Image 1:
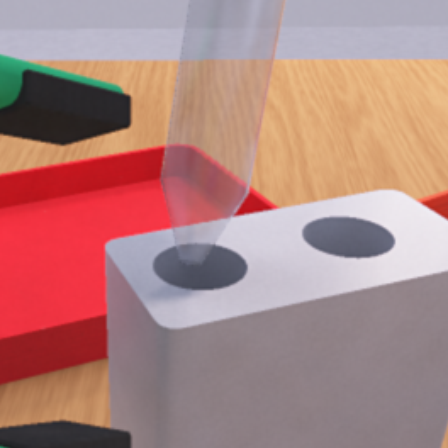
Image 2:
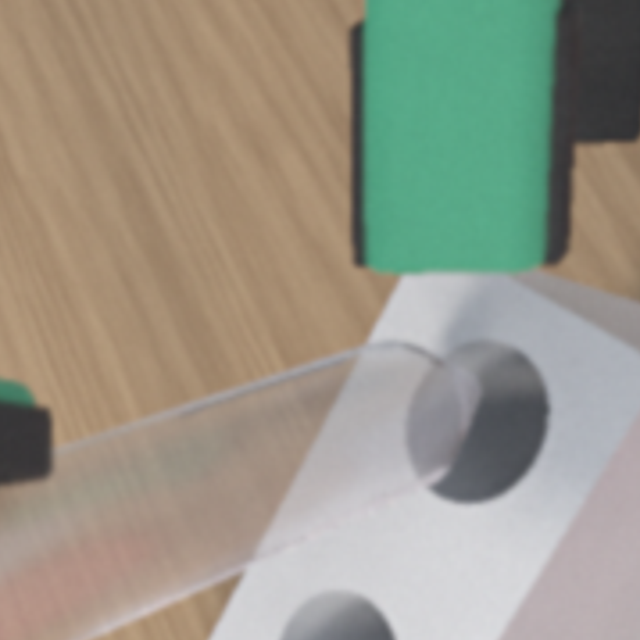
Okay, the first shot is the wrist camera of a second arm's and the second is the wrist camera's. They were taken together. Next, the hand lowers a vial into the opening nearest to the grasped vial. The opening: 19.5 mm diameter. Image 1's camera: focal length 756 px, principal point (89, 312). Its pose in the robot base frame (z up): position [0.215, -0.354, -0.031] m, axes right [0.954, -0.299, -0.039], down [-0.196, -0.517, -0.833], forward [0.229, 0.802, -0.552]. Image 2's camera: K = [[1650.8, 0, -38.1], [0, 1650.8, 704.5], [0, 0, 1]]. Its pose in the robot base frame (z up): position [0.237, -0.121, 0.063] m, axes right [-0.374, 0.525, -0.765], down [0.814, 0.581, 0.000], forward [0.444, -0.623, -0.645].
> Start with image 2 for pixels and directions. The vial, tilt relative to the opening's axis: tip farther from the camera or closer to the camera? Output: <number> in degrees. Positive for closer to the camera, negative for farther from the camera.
-8

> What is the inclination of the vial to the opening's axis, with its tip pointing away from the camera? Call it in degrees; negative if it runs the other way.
8

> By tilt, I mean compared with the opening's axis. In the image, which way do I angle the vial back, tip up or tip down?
Tip down

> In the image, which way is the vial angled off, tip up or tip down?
Tip up

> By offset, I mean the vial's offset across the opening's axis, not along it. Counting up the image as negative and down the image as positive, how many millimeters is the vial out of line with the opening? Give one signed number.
-3.5 mm

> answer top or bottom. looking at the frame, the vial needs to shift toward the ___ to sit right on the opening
bottom
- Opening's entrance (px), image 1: (199, 265)
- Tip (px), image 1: (190, 262)
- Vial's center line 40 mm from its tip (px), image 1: (227, 54)
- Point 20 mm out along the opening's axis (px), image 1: (204, 175)
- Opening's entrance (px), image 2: (474, 422)
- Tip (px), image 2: (464, 389)
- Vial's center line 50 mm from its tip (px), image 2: (205, 491)
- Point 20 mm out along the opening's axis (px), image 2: (373, 403)
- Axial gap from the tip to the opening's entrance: 2.4 mm
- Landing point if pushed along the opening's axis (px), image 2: (476, 392)
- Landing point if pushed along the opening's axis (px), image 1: (190, 272)
